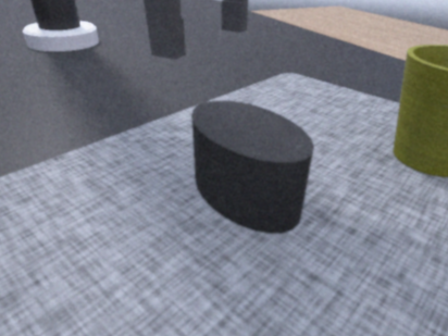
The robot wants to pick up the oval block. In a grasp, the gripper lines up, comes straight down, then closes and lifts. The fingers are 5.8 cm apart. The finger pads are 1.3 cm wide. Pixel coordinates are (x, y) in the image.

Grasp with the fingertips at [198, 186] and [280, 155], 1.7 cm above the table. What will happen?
It's held firmly, and lifts cleanly.
